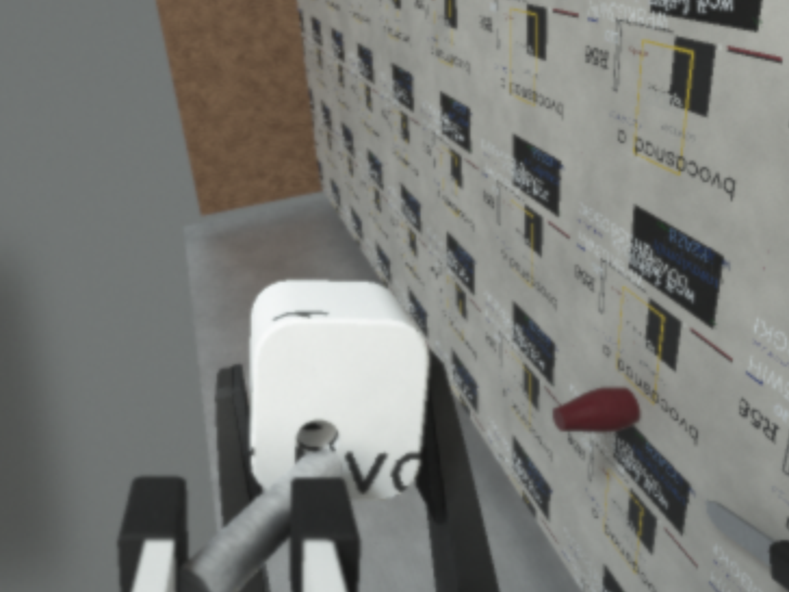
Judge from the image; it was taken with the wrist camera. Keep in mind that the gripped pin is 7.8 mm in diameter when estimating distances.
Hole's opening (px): [318, 439]
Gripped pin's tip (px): [329, 463]
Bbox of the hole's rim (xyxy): [296, 419, 340, 458]
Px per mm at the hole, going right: 5.3
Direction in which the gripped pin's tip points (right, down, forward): [0.58, -0.22, 0.78]
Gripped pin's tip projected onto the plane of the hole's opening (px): [326, 449]
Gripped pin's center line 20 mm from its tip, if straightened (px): [345, 534]
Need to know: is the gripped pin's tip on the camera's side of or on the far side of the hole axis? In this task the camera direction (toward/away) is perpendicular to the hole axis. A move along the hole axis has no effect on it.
Far side
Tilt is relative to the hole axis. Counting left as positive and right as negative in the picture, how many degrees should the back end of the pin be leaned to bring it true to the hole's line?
-34°
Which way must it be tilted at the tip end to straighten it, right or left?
left
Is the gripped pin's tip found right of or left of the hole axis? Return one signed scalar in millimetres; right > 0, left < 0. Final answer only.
1.0
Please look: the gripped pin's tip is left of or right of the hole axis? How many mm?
1.0 mm right
